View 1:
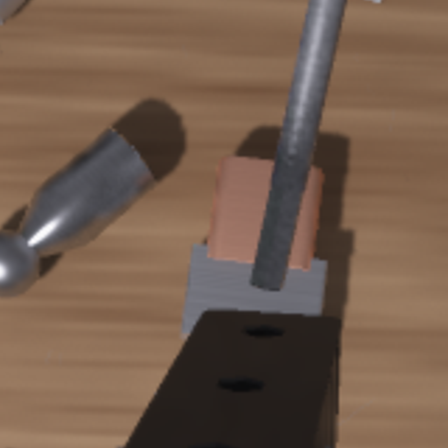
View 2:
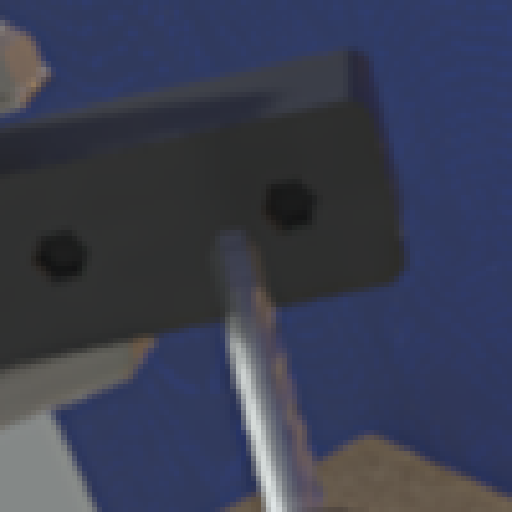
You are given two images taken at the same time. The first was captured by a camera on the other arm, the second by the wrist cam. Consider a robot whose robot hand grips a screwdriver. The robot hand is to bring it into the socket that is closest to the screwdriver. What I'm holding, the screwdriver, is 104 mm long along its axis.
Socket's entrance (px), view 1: (262, 331)
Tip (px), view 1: (266, 287)
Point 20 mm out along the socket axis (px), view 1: (270, 135)
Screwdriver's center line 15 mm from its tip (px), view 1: (298, 137)
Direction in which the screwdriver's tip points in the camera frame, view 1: [-0.20, 0.97, 0.16]
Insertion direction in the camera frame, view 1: [-0.03, 0.97, 0.24]
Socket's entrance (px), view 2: (290, 206)
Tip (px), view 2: (233, 249)
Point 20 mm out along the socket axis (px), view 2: (285, 290)
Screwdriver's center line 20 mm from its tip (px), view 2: (263, 375)
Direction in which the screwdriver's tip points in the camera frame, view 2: [-0.19, -0.54, 0.82]
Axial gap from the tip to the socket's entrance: 6 mm
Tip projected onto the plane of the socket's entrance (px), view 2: (235, 227)
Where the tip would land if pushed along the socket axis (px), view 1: (263, 343)

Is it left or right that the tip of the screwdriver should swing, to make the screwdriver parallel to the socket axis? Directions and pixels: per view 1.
Right

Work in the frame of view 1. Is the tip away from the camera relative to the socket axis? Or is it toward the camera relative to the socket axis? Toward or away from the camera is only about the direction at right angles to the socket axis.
Toward

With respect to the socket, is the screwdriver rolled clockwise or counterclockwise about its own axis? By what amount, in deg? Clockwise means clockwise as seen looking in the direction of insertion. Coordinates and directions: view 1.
5° clockwise

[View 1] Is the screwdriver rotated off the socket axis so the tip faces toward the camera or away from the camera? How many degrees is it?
5° toward

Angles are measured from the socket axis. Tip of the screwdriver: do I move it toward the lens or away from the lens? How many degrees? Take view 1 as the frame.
Away from the lens, 5°

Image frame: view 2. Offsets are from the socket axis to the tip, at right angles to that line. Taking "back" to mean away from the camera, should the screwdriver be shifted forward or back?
forward

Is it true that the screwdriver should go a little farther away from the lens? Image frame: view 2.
No
